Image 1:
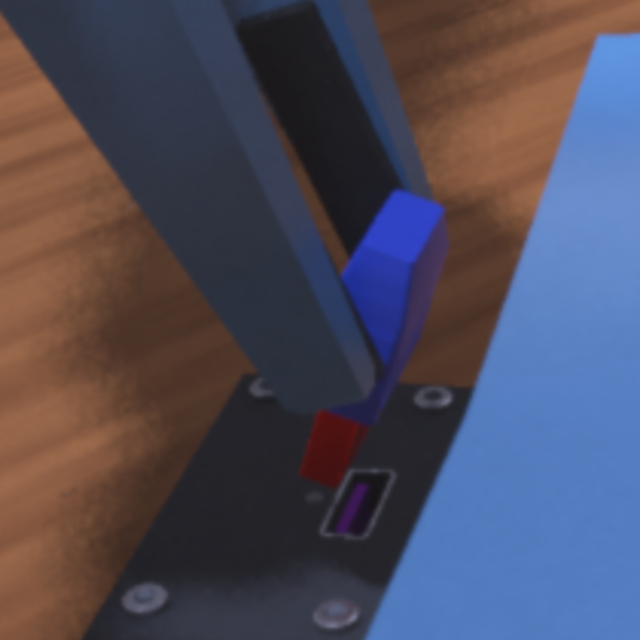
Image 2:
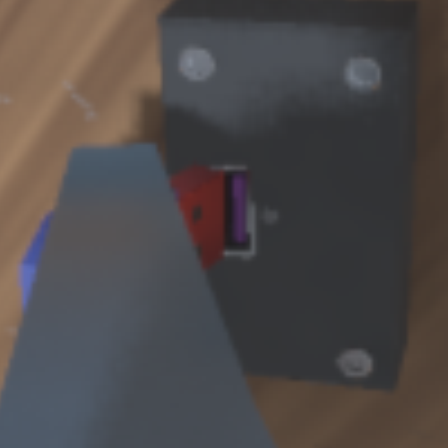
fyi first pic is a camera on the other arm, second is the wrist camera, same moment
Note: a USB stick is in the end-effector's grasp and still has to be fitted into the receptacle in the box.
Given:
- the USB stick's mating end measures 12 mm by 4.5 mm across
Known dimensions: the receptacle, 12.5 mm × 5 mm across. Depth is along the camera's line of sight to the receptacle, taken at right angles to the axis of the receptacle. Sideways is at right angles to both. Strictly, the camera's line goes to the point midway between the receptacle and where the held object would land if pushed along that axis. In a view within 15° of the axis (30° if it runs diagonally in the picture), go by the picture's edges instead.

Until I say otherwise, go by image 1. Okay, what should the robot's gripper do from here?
Swing the USB stick's back end 18° left and 8° to the far side, pivoting on its tip. Move the USB stick 2.0 mm right and 5.2 mm to the far side. Then slide it straight in.
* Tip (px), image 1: [334, 452]
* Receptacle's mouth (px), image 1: [358, 502]
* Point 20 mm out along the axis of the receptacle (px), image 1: [343, 356]
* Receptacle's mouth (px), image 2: [231, 211]
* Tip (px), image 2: [209, 210]
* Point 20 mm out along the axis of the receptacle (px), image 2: [190, 285]
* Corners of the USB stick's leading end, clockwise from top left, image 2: [194, 162], [224, 171], [224, 257], [195, 248]
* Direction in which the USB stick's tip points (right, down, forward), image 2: [0.61, -0.37, 0.70]
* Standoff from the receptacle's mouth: 10.9 mm
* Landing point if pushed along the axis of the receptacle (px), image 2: [231, 174]
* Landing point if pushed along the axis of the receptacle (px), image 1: [343, 531]
